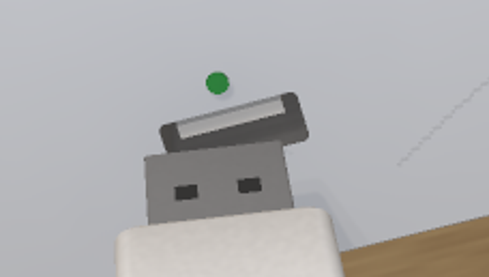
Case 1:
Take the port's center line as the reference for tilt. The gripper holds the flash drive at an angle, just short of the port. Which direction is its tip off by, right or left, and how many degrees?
Left, 2 degrees
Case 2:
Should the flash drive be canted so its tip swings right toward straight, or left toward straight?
Right
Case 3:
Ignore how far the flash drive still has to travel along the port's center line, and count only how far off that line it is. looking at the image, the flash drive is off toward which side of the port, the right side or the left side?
the left side
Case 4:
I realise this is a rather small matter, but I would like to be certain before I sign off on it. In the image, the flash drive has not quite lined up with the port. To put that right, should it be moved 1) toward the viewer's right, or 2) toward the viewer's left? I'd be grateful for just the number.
1
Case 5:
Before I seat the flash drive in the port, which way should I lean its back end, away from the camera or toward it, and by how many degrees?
Toward the camera, by 2 degrees.
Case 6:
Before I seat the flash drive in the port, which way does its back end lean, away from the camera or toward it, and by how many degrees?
Away from the camera, by 2 degrees.
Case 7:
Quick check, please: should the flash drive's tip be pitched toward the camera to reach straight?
No
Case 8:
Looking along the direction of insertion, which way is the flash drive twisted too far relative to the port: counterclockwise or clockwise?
clockwise
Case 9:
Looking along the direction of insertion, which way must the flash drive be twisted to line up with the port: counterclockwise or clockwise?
counterclockwise
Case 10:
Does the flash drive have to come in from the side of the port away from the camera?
Yes
